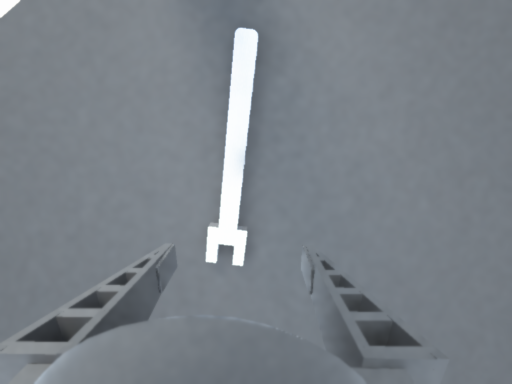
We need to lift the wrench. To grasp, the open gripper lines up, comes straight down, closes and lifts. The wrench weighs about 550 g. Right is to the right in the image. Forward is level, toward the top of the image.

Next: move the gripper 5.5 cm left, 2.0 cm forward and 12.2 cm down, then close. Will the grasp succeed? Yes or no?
No
